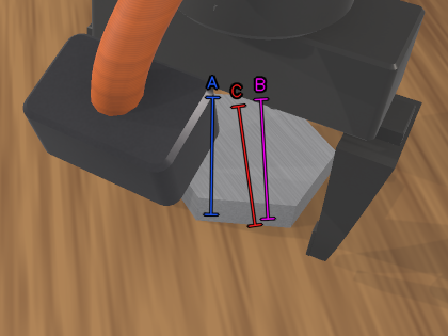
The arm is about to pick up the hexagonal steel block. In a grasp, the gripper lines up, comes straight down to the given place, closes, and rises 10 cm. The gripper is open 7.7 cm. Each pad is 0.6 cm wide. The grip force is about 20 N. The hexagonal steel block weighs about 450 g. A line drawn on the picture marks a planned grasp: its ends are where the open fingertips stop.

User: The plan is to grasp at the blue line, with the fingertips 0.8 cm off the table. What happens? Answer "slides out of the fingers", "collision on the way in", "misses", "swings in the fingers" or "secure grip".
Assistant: secure grip
